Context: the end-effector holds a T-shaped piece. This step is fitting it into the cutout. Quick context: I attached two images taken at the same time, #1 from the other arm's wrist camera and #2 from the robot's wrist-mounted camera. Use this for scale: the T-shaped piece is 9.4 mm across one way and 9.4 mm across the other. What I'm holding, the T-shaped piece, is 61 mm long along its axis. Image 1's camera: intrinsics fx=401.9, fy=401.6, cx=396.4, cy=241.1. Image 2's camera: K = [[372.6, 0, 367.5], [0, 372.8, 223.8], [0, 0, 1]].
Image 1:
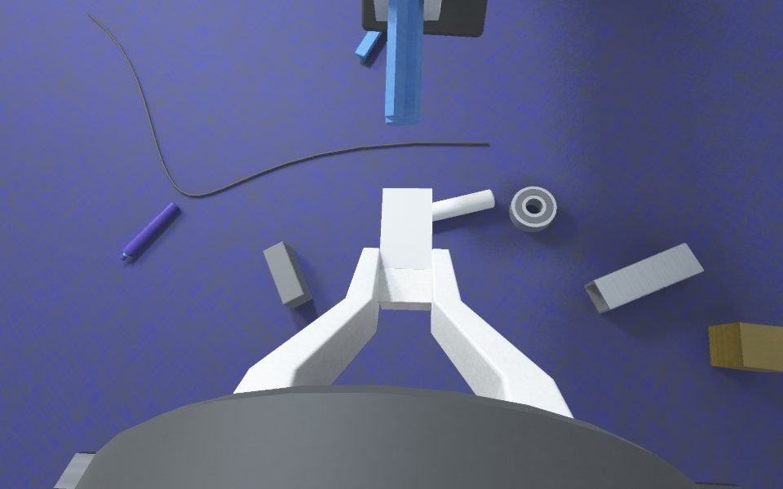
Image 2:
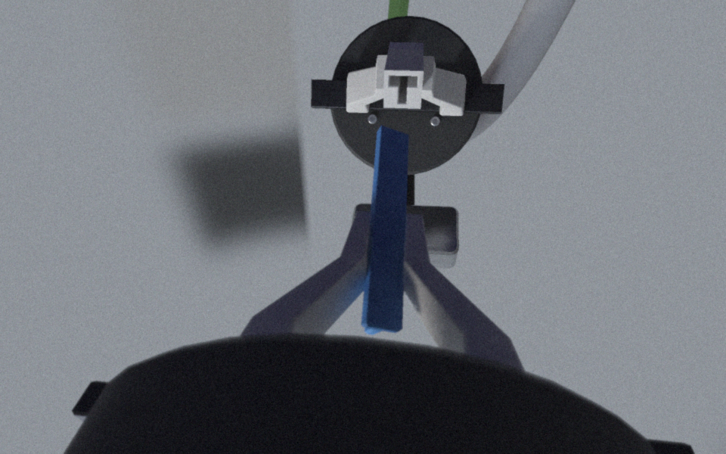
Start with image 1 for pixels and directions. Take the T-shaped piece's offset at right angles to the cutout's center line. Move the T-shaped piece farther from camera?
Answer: Yes
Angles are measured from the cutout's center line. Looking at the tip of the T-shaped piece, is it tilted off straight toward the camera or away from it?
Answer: Away
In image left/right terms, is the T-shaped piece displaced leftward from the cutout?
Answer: Yes
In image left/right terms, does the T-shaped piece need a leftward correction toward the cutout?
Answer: No
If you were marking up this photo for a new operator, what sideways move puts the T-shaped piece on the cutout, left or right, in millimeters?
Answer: Right, 3.7 mm
